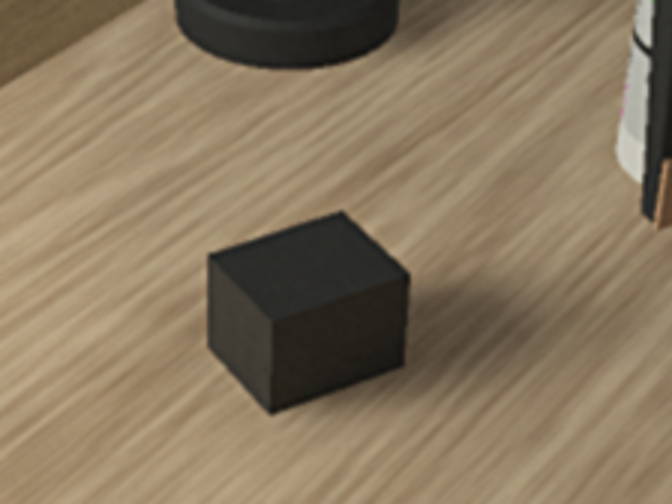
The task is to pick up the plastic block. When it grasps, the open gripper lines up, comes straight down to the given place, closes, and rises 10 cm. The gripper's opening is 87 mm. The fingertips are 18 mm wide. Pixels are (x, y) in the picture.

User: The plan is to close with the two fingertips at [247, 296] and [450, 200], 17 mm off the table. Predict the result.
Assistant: A finger hits the plastic block on the way in.
